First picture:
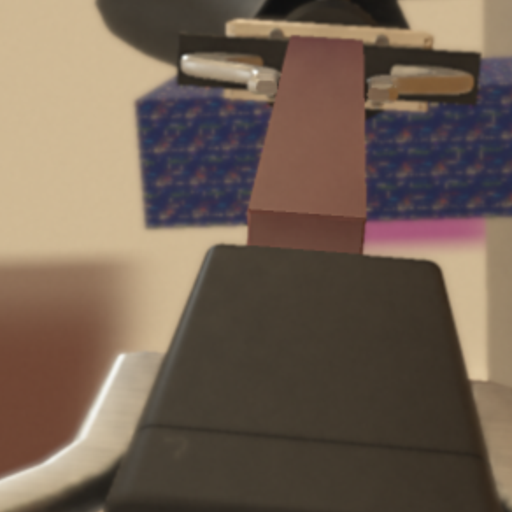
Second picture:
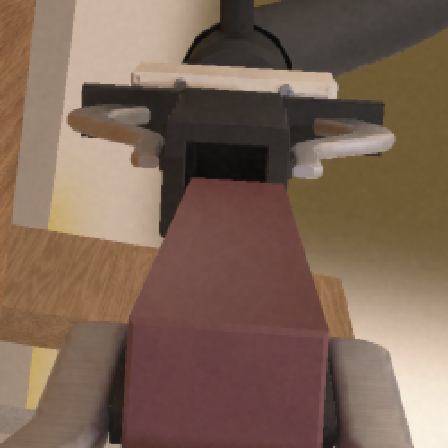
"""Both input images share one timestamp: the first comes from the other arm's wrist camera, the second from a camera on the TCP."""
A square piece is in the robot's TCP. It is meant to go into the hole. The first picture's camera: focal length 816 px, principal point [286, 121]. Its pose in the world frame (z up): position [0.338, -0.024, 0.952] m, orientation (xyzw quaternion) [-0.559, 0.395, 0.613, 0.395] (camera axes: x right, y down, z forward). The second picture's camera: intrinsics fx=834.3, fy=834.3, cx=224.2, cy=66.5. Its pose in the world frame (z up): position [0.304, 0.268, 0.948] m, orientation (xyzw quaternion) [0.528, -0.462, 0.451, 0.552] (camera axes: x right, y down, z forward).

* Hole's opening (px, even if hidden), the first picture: [316, 355]
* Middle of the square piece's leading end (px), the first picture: [303, 265]
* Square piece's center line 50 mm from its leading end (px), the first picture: [317, 140]
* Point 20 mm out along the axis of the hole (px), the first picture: [321, 286]
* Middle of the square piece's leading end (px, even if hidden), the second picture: [234, 226]
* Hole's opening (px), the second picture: [224, 184]
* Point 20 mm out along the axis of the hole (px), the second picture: [221, 210]
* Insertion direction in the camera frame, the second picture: [0.03, -0.14, 0.99]
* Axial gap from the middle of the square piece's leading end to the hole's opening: 28 mm
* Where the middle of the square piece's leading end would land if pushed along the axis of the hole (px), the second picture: [237, 187]
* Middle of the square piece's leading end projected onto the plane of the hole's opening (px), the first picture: [292, 358]
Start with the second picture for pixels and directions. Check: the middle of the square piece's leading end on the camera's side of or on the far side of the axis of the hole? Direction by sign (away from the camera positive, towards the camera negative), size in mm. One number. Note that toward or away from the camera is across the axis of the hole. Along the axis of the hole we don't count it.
1
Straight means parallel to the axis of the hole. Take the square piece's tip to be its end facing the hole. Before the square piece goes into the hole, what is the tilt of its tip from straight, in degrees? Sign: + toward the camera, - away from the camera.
-7.8°
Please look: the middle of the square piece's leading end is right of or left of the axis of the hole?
Right
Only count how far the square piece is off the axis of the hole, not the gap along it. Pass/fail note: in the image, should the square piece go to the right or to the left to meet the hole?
To the left
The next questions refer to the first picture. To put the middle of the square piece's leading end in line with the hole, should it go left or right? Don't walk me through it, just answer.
Right
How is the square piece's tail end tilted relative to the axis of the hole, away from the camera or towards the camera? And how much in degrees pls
Towards, 7.8 degrees
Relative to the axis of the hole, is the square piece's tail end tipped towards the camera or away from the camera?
Towards
